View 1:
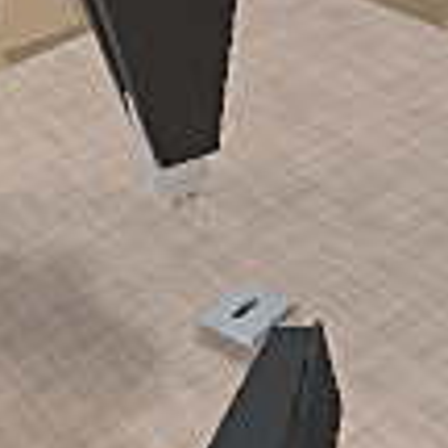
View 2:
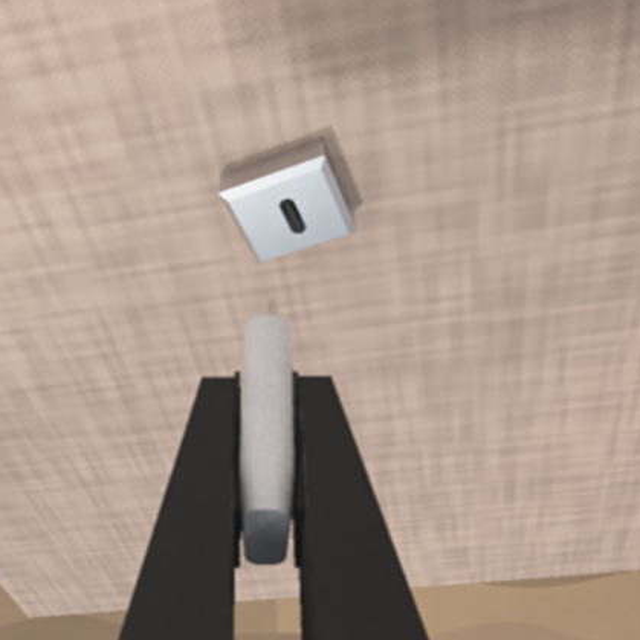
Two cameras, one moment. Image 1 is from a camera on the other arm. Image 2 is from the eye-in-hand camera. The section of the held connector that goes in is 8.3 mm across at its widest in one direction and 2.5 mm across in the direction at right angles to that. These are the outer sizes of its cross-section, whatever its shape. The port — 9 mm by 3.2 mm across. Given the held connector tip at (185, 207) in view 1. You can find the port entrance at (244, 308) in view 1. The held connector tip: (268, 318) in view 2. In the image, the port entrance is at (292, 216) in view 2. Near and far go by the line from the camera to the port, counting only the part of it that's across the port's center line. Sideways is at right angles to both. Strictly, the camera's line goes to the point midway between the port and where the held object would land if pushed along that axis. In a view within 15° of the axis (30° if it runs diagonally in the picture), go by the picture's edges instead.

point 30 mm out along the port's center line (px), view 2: (297, 324)
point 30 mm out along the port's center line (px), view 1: (226, 216)
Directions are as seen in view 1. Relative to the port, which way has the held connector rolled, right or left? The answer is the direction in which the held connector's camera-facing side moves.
left
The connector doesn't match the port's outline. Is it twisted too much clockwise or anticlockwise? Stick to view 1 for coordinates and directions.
clockwise
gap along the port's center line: 40.5 mm
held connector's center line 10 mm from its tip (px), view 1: (177, 172)
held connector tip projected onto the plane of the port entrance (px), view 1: (213, 335)
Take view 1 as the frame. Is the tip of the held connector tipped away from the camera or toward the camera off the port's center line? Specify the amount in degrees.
away, 1°
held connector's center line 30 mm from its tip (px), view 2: (266, 481)
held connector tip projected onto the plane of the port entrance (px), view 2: (267, 165)
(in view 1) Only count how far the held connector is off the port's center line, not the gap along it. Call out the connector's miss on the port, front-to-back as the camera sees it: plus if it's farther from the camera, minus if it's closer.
-8.2 mm
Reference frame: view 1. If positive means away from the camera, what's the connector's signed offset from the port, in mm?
-8.2 mm
